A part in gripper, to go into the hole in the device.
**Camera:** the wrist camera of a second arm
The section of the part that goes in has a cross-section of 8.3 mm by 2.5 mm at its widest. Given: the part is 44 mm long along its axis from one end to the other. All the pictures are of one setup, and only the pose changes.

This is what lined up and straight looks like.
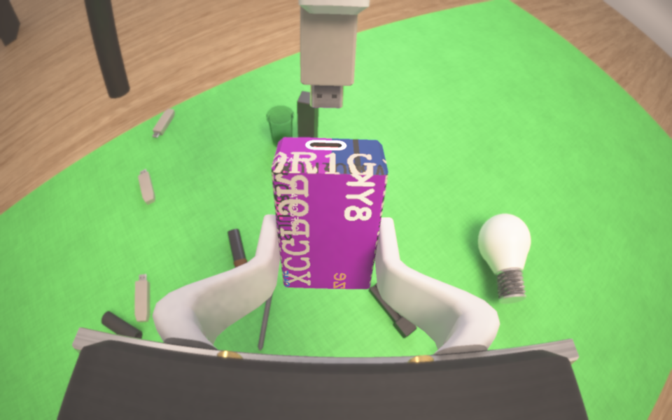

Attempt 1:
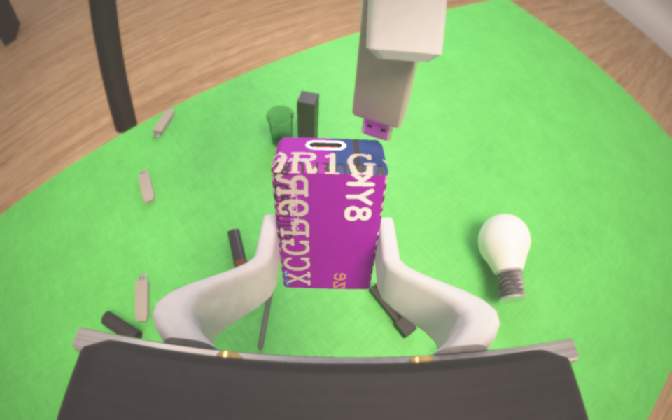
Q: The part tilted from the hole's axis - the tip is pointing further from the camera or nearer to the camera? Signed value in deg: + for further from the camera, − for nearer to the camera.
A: 11.3
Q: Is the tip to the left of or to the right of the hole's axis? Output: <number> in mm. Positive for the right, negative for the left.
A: 13.1
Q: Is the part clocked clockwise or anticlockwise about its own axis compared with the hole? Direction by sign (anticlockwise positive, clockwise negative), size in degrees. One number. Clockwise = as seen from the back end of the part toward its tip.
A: -22.0

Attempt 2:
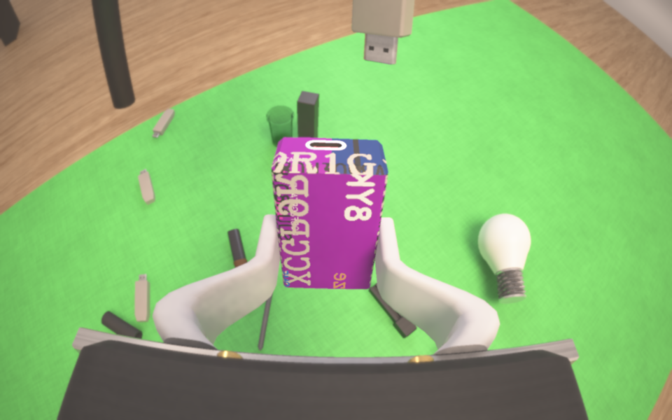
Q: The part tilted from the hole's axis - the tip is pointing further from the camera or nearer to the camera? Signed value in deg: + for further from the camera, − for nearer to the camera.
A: -4.0
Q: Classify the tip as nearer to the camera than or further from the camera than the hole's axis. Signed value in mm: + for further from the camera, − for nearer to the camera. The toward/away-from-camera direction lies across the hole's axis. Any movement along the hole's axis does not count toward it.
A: 0.9
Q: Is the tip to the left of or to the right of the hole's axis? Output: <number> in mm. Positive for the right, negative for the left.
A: 12.3
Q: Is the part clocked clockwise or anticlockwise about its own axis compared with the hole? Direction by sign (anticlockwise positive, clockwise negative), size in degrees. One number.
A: -28.1

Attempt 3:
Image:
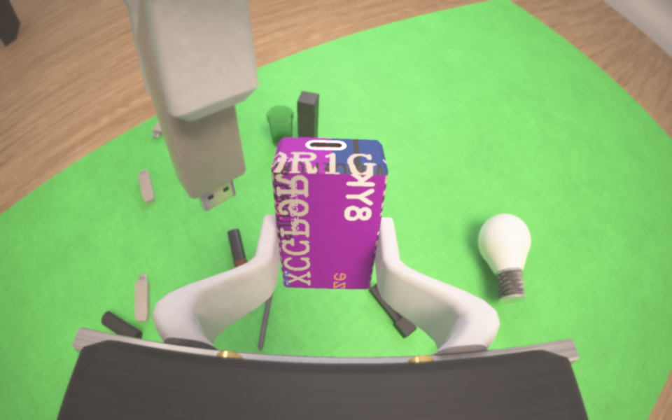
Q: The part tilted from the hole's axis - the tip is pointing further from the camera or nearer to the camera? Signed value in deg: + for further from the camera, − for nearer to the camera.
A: 7.1
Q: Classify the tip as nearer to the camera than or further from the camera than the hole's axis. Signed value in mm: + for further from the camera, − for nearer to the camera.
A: -21.4
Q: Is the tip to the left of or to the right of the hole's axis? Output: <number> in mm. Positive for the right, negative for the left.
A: -26.5
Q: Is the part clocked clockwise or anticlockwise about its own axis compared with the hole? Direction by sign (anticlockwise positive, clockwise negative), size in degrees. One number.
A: 41.2

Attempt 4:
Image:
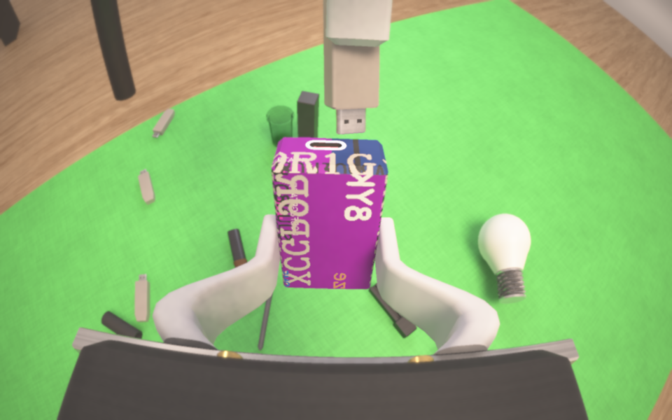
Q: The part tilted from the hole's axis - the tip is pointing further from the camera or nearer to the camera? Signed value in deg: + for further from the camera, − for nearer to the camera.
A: -14.3
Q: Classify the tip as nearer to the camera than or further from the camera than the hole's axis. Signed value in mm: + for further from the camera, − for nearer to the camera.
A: 0.4
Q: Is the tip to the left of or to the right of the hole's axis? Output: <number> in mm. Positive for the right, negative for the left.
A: 6.5
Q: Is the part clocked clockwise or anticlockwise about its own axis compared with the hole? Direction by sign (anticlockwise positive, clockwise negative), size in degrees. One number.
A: 19.0

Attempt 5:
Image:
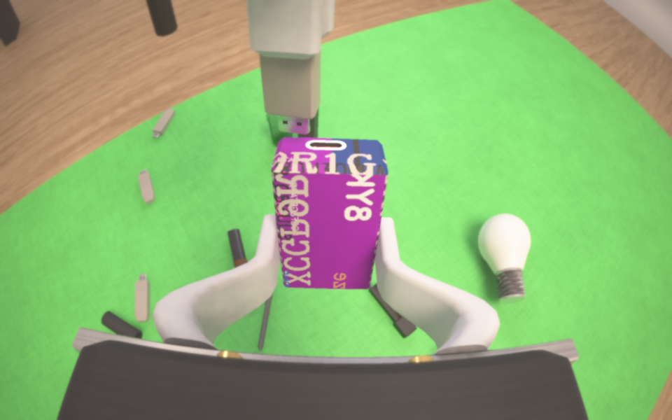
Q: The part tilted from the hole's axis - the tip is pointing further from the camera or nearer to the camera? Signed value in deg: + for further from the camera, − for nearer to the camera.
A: 10.3
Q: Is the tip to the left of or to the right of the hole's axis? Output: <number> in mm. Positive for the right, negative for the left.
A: -8.4
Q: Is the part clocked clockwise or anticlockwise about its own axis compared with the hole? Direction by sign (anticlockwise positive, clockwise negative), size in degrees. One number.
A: -10.5

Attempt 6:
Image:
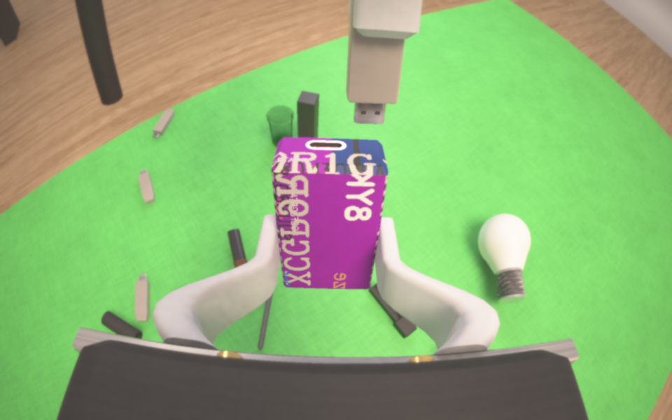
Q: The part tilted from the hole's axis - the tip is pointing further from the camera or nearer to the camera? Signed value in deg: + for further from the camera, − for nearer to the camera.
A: 0.0
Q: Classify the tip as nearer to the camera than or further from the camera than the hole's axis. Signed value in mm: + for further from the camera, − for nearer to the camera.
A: 2.8
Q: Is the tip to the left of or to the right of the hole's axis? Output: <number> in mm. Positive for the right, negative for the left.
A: 11.1
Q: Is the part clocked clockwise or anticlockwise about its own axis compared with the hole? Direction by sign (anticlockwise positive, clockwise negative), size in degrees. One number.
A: 2.6

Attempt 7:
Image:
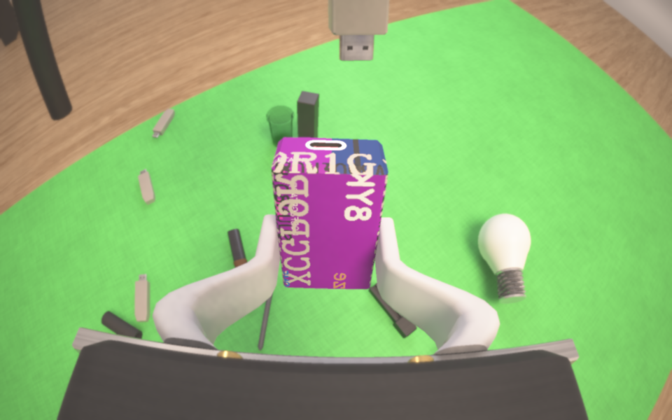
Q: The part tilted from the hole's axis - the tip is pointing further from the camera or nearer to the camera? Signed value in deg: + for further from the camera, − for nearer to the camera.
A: 1.3
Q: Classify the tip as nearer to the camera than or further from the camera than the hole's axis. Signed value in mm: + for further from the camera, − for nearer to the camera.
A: 0.2
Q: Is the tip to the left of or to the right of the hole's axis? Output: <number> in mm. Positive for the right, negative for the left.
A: 6.7
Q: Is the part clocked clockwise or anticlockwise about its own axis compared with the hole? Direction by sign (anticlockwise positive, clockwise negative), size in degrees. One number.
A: 8.3
